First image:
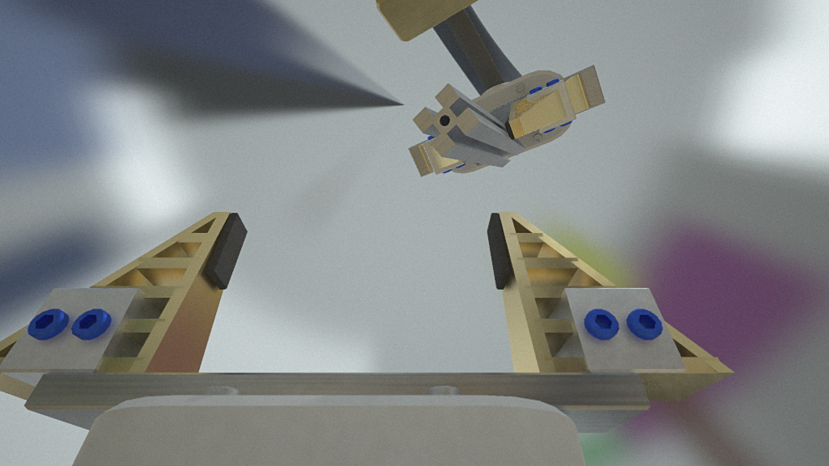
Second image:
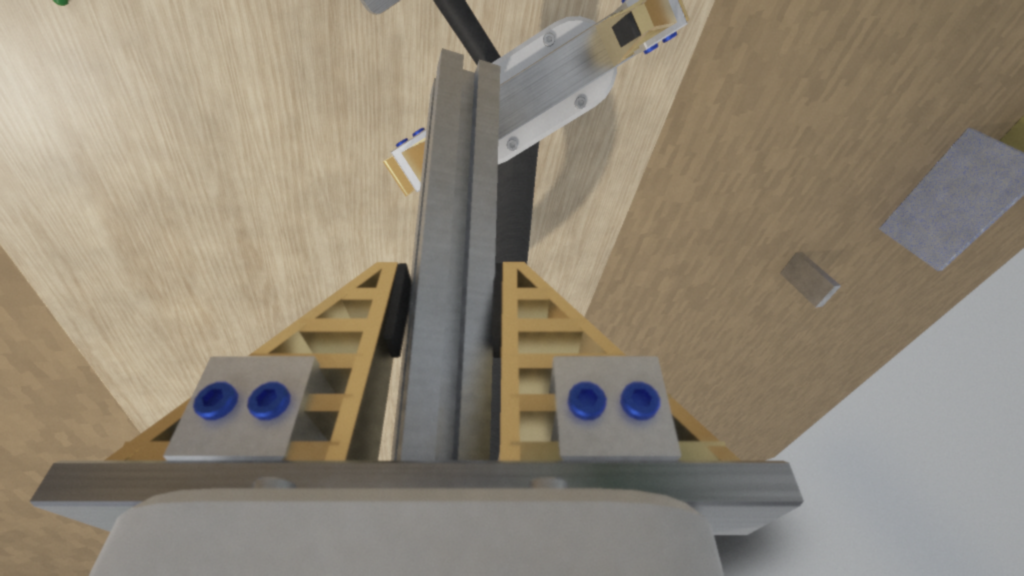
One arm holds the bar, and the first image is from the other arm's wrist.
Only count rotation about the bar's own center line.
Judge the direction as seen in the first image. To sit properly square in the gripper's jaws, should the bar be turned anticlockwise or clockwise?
Clockwise
